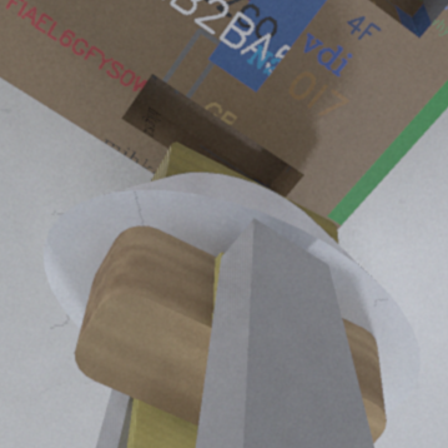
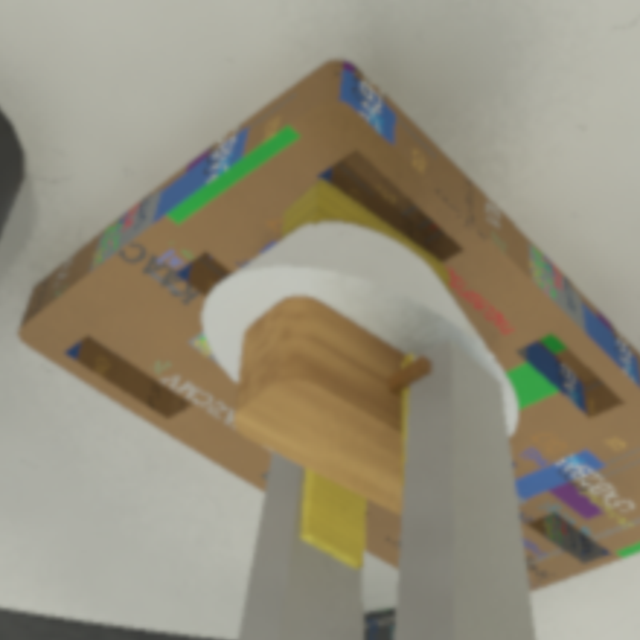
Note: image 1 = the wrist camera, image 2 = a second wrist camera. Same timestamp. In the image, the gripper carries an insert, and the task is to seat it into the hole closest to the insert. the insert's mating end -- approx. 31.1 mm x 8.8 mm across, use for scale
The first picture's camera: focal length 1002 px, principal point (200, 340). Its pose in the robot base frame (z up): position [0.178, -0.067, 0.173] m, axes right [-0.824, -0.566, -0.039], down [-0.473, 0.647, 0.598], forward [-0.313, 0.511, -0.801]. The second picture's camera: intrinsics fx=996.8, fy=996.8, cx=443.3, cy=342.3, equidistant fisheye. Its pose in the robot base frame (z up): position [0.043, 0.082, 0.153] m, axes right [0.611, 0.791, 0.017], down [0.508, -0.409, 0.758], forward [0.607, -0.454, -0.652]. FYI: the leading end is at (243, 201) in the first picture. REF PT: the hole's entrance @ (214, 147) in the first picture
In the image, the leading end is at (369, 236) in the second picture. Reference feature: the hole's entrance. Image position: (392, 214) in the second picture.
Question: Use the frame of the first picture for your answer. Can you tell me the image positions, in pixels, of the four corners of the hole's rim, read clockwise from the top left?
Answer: (152, 73), (304, 174), (271, 214), (121, 118)
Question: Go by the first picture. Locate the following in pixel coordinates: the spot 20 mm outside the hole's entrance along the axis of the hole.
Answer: (210, 203)
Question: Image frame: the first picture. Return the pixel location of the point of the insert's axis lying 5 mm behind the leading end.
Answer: (242, 217)
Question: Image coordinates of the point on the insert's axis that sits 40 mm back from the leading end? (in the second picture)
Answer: (368, 417)
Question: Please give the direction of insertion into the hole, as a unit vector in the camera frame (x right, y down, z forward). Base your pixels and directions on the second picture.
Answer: [-0.02, -0.76, 0.65]
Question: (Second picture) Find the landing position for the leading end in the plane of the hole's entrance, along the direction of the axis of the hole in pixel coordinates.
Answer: (371, 192)
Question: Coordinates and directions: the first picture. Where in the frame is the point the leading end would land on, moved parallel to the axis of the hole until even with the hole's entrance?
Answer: (244, 168)
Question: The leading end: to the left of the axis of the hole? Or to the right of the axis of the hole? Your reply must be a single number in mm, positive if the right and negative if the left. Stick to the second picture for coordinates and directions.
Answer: -4.2
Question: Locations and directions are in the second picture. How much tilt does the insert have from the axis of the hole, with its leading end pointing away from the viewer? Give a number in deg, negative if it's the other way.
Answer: 1
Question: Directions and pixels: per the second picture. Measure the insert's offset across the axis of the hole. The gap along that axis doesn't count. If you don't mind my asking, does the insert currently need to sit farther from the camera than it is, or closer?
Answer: farther
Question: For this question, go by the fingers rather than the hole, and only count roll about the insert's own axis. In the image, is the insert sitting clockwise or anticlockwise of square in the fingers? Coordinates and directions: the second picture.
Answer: anticlockwise
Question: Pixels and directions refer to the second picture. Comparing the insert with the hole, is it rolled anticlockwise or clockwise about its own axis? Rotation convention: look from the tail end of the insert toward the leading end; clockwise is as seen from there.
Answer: Anticlockwise
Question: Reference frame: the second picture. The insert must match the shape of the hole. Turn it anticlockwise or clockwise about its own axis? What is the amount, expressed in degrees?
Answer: Clockwise, 6°
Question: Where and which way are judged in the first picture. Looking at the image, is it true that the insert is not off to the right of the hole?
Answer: No
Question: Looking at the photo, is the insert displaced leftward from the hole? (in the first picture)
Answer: No
